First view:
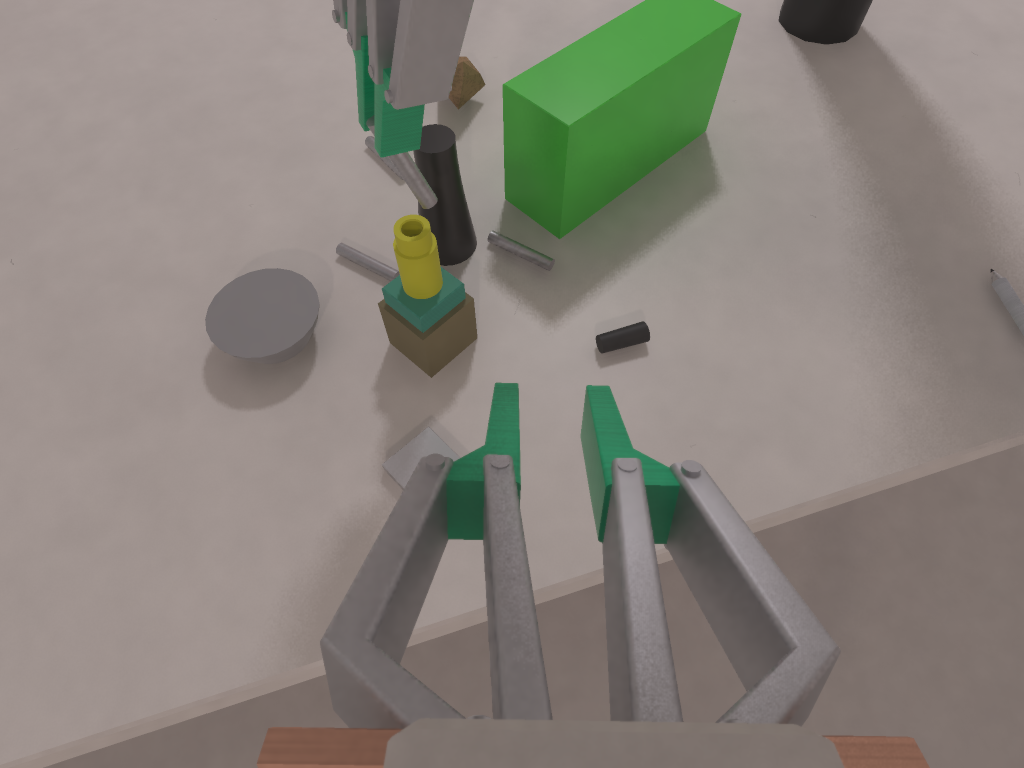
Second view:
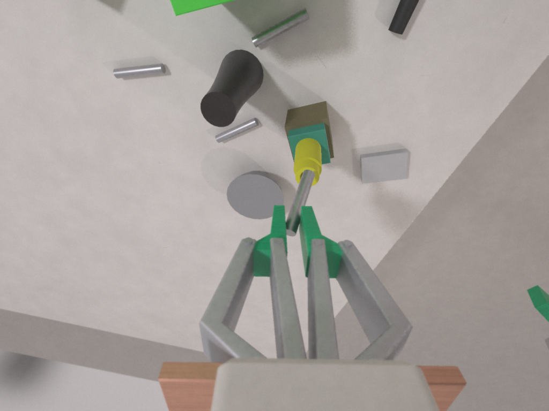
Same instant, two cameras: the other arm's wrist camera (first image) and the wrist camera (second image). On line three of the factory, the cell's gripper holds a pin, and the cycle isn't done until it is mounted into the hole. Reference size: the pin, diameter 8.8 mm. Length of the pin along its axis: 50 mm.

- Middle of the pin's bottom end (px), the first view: [429, 202]
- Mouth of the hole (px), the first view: [411, 227]
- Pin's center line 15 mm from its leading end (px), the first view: [414, 179]
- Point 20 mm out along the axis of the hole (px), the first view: [405, 197]
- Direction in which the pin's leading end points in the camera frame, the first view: [0.37, 0.50, 0.78]
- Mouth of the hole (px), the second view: [307, 177]
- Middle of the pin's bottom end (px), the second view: [309, 173]
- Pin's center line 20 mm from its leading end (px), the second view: [301, 195]
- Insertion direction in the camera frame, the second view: [0.11, -0.65, 0.76]
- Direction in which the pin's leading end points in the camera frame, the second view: [0.31, -0.81, 0.49]
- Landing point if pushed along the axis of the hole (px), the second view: [309, 164]
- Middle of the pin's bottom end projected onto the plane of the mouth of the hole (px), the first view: [432, 219]
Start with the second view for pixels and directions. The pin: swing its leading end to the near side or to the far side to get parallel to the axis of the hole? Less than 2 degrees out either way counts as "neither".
Far side
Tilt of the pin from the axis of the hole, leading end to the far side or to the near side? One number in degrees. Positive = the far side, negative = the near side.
-17
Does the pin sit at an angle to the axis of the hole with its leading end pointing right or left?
Right
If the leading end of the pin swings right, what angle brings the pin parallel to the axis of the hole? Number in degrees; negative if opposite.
-13
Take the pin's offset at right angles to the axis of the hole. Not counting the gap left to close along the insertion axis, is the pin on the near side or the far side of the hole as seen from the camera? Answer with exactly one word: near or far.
near
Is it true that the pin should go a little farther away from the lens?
Yes
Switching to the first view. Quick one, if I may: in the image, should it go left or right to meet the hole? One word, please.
left
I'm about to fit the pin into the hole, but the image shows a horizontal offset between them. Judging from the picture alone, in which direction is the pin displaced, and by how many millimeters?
Right, 11 mm.
